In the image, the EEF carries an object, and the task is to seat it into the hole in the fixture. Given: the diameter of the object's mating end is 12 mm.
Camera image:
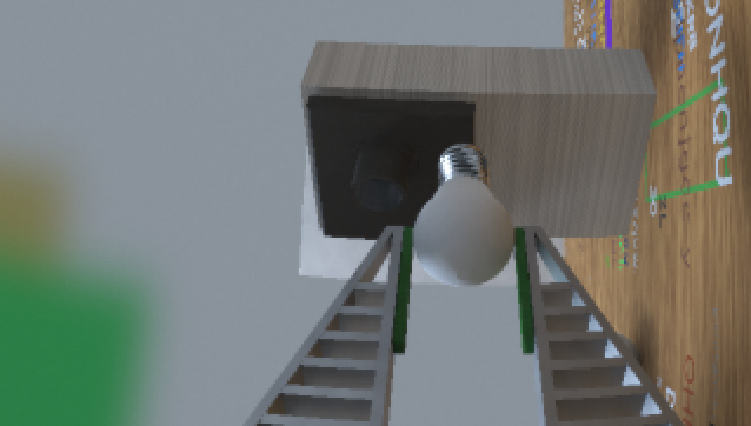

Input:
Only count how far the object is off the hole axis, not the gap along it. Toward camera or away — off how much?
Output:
25.4 mm toward the camera.

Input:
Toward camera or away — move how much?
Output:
25.4 mm away from the camera.

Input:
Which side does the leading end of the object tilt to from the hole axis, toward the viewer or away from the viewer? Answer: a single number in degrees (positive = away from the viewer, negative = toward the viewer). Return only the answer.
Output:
-1

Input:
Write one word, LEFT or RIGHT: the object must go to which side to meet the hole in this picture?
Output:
LEFT

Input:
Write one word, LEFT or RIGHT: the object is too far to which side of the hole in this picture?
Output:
RIGHT
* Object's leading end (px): (463, 161)
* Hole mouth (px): (378, 195)
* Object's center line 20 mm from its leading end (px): (463, 219)
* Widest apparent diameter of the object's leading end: 47 px
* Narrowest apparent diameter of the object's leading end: 35 px
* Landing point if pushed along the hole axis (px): (464, 133)
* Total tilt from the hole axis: 2°
